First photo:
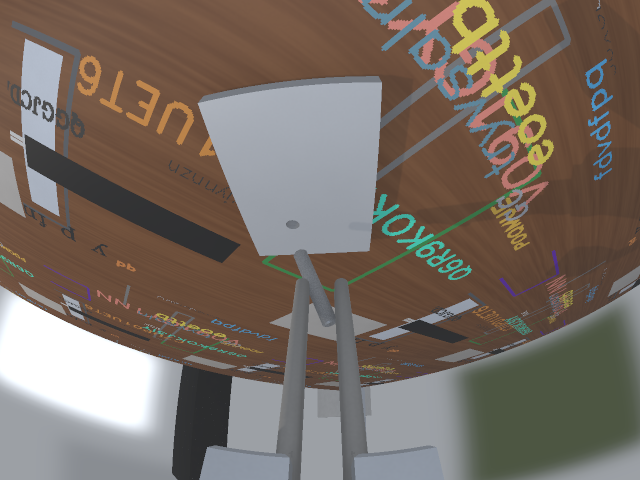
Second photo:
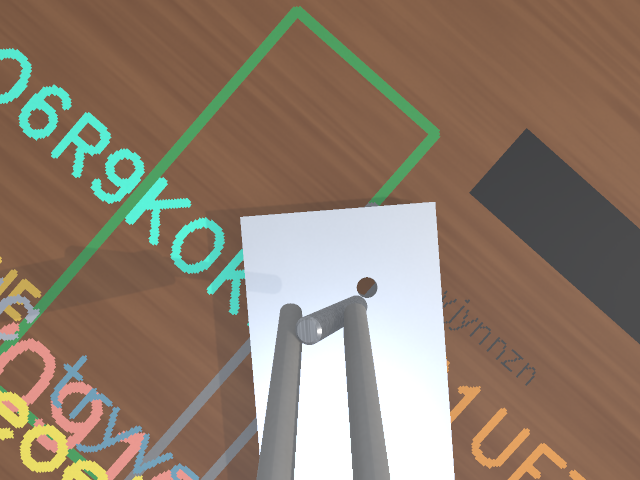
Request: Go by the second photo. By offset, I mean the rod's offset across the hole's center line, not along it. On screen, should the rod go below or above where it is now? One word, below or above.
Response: above
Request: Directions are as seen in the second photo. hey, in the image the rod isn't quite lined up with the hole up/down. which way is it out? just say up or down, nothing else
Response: down
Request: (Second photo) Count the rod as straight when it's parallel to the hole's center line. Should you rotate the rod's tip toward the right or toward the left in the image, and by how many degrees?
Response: Toward the left, 22°
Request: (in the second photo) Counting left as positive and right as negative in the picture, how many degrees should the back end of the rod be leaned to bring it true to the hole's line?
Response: -22°
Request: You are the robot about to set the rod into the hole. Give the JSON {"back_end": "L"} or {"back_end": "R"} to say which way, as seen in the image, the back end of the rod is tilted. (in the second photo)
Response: {"back_end": "L"}
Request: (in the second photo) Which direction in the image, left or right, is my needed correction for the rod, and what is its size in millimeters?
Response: Right, 4 mm
